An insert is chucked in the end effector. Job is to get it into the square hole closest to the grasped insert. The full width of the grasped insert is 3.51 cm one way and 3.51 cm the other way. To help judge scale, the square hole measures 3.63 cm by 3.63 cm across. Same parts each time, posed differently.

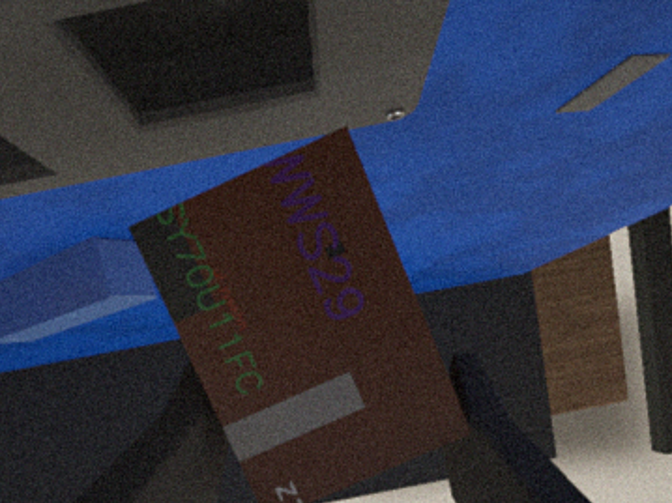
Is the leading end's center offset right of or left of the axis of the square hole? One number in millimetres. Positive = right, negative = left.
2.6

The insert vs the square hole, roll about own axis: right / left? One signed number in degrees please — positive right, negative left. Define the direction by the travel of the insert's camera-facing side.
0
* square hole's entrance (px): x=208, y=67
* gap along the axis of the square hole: 24.4 mm

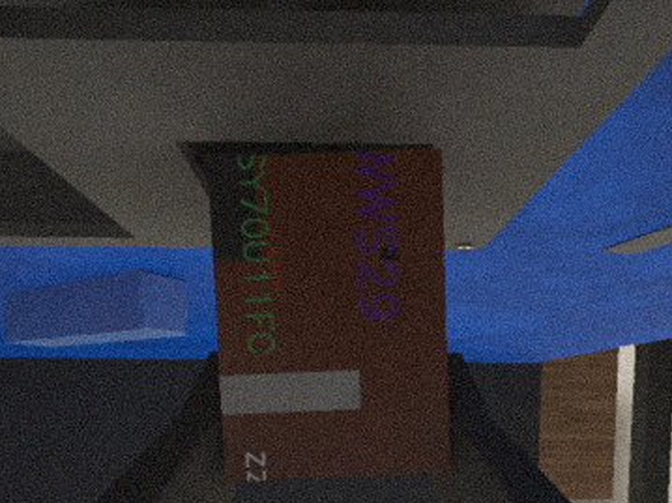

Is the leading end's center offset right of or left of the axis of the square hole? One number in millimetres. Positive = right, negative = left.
2.9

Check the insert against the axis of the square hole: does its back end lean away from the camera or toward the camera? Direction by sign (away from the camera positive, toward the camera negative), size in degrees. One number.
0

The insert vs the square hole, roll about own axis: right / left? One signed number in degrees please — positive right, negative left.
0
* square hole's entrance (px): x=310, y=191
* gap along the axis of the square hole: 1.0 mm

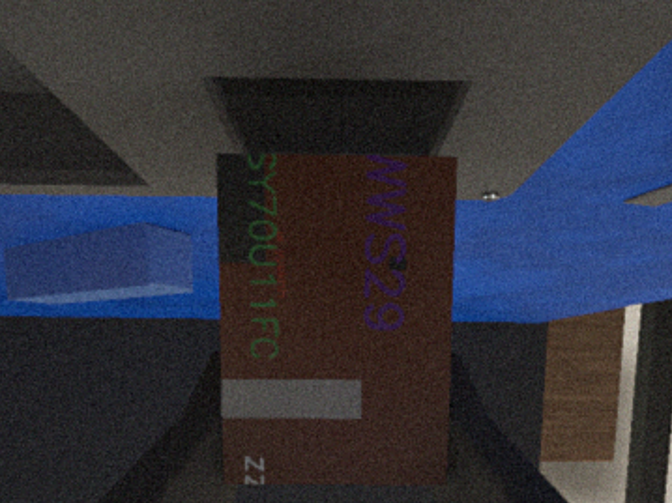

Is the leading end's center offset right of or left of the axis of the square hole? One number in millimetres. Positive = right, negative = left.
0.0

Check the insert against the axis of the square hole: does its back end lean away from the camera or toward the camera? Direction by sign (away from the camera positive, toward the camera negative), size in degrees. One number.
0

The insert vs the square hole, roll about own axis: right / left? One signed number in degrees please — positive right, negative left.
0
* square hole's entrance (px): x=337, y=133
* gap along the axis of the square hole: 9.5 mm

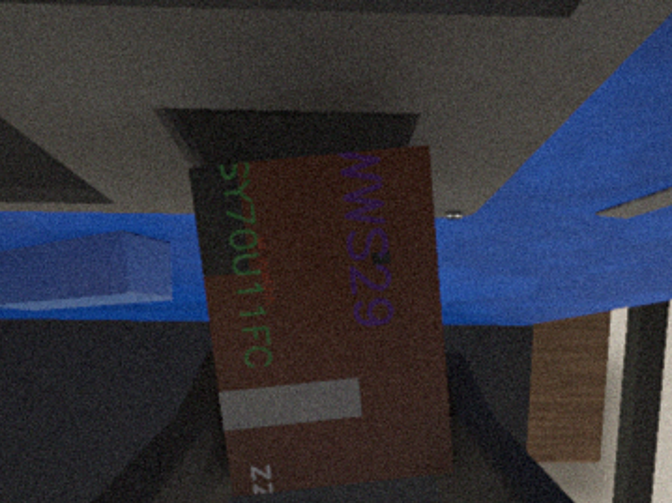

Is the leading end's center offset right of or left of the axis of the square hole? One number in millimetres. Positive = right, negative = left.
3.0

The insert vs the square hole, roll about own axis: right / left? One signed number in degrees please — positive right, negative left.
0
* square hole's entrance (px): x=294, y=158
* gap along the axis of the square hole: 5.8 mm

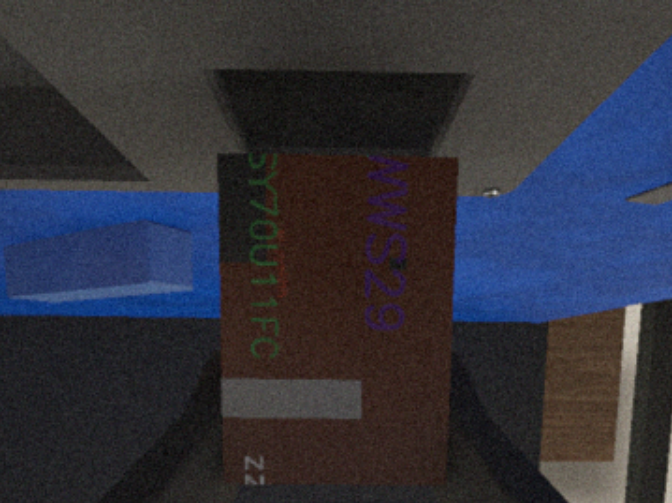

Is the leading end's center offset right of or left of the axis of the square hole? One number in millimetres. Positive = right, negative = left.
0.0

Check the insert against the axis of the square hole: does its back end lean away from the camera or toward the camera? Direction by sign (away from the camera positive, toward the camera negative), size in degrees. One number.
0

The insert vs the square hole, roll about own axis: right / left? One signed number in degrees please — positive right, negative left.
0
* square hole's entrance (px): x=338, y=128
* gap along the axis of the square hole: 10.3 mm

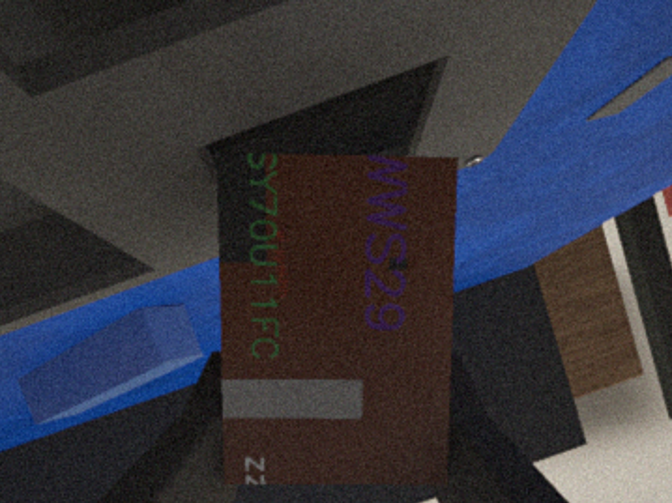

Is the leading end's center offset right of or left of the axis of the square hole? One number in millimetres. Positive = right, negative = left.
0.0

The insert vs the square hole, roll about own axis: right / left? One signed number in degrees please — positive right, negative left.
1
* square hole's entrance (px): x=324, y=155
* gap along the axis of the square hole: 6.5 mm

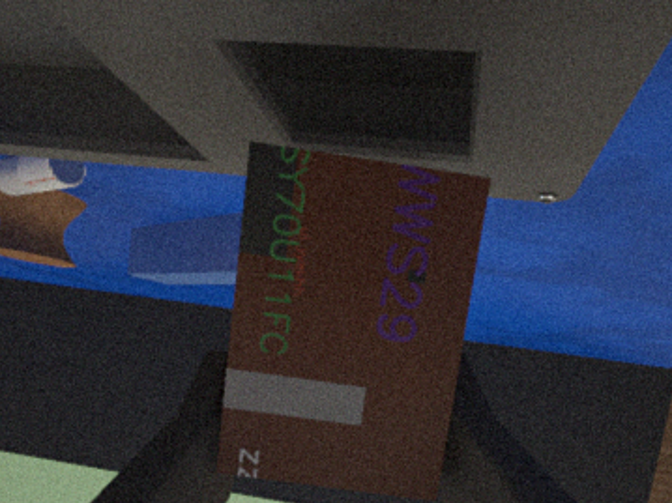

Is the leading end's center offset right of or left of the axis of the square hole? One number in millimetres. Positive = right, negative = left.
2.3

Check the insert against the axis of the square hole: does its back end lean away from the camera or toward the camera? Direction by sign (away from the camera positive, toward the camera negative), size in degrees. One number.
2

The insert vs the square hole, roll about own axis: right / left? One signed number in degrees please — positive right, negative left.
12
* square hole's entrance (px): x=363, y=111
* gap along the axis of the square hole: 13.0 mm

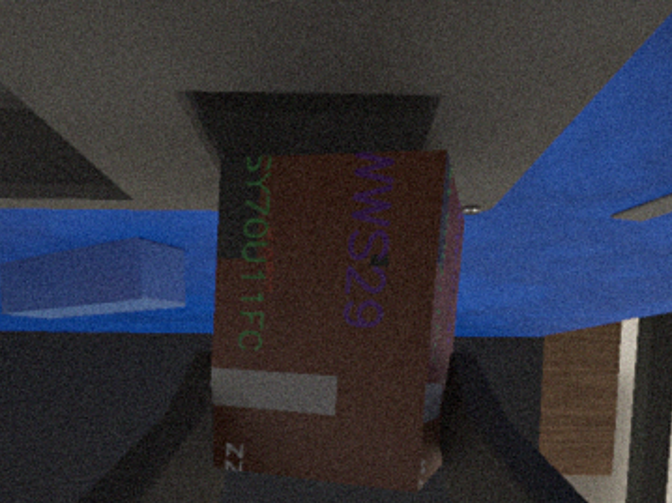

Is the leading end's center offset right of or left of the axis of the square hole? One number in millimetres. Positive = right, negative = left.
7.8

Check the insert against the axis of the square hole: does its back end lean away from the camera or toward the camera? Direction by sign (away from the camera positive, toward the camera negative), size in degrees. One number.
0

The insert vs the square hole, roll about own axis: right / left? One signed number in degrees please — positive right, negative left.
-17
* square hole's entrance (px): x=313, y=147
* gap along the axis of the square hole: 7.5 mm
